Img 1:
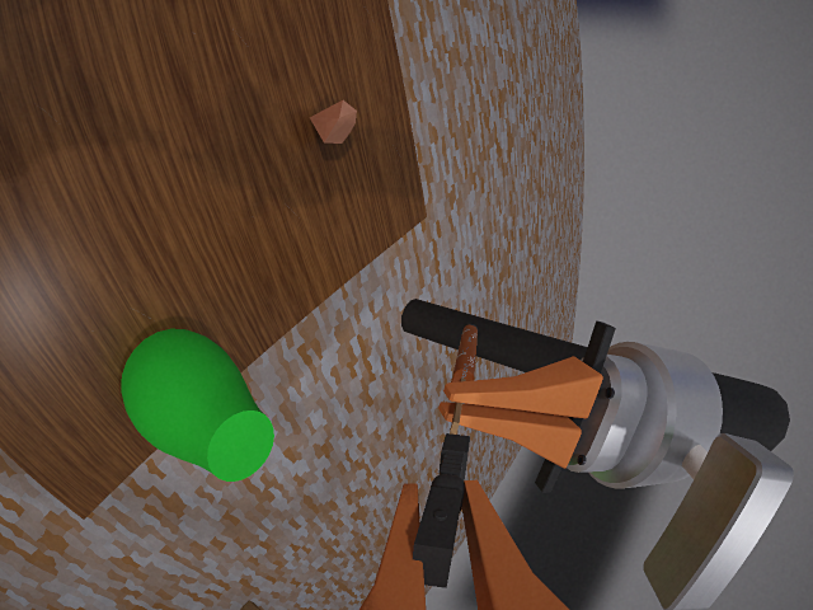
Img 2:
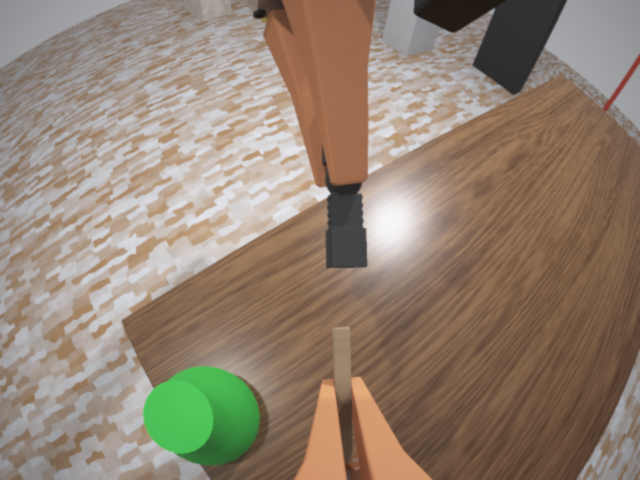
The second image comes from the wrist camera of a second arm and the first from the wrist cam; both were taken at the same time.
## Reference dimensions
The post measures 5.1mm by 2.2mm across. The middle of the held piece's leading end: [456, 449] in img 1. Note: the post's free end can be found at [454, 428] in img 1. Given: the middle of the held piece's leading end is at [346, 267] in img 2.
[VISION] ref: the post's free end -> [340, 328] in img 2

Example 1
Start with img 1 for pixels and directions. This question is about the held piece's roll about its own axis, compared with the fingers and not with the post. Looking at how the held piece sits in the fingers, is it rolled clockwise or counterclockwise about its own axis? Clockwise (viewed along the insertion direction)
Clockwise
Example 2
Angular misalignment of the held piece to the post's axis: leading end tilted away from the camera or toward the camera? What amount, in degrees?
Away, 2 degrees
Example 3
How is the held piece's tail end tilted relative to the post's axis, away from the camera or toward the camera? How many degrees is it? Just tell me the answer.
Toward, 2 degrees
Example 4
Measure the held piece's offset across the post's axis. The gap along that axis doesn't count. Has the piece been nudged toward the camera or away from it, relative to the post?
Toward it
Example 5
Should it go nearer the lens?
No
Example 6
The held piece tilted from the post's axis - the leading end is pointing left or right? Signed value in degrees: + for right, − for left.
1
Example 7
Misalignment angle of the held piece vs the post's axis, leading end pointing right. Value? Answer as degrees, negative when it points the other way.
1
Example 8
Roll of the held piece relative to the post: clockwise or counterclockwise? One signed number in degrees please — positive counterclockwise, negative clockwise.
10
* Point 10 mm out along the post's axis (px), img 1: [452, 442]
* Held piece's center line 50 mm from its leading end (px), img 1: [432, 557]
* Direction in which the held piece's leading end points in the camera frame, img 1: [0.20, -0.13, 0.97]
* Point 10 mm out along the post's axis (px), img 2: [339, 294]
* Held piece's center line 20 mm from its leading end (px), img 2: [344, 199]
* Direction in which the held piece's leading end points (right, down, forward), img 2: [0.02, 1.00, -0.10]
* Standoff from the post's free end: 17.8 mm
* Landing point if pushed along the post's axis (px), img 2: [348, 328]
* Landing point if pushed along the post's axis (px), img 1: [460, 424]
